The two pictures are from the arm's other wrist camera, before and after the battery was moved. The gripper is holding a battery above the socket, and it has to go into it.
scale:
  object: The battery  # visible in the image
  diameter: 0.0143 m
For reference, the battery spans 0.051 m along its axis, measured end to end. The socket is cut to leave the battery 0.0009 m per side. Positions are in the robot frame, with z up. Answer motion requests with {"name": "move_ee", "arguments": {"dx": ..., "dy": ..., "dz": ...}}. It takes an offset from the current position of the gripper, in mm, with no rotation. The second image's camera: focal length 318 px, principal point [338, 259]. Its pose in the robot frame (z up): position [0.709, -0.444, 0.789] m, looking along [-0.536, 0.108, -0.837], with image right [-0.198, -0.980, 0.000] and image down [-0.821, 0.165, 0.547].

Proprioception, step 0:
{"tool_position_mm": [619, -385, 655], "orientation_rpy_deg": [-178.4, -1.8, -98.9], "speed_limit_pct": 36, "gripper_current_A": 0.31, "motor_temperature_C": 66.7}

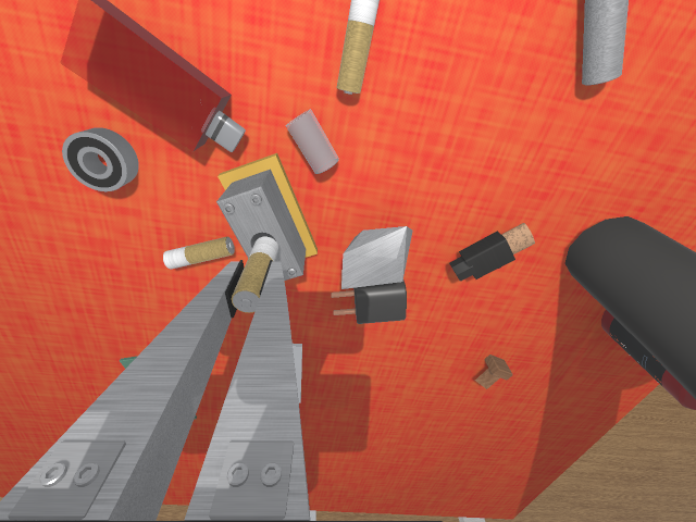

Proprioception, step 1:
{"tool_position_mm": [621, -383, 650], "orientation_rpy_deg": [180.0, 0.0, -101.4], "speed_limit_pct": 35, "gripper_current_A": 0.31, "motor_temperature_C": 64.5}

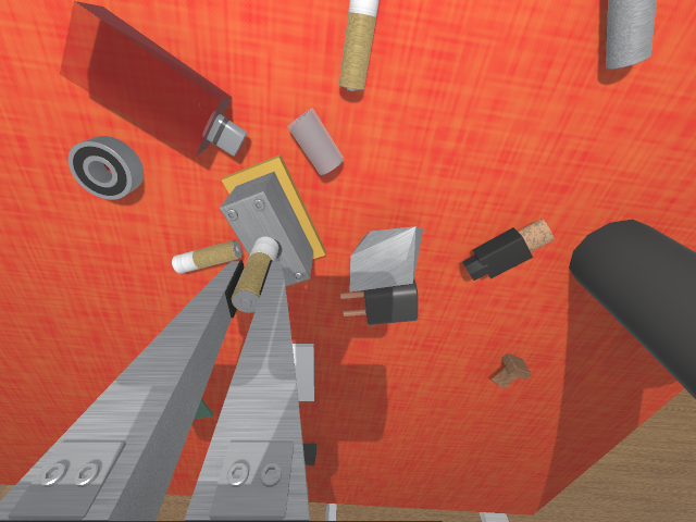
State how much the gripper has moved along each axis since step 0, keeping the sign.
[2, 2, -5]
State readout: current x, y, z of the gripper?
[621, -383, 650]
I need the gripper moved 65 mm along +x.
{"name": "move_ee", "arguments": {"dx": 65, "dy": 0, "dz": 0}}
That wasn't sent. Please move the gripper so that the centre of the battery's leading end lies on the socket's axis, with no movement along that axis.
{"name": "move_ee", "arguments": {"dx": -3, "dy": 0, "dz": 0}}
